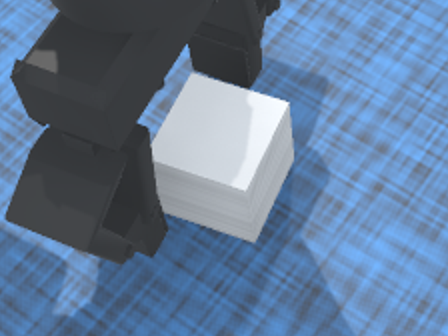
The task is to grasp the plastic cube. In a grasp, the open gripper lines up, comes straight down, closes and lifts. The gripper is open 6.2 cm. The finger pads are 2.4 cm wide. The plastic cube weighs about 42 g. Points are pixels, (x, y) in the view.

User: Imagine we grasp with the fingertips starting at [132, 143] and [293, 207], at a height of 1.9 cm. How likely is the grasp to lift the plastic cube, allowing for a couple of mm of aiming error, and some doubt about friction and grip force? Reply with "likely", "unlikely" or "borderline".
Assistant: likely
